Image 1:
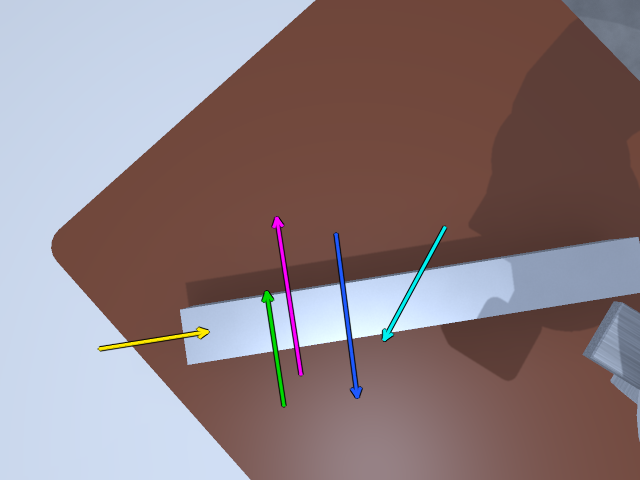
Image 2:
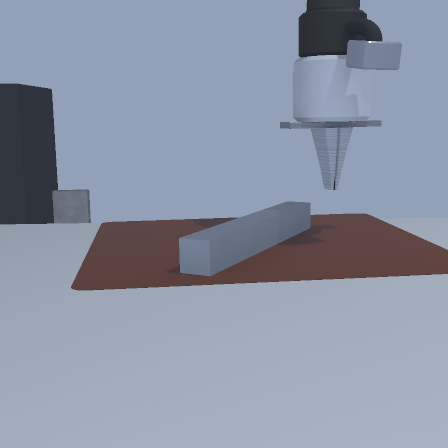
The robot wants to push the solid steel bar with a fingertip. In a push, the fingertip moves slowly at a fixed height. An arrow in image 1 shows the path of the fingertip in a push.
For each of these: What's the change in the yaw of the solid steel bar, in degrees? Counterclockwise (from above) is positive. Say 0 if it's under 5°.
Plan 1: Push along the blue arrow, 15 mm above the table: 31
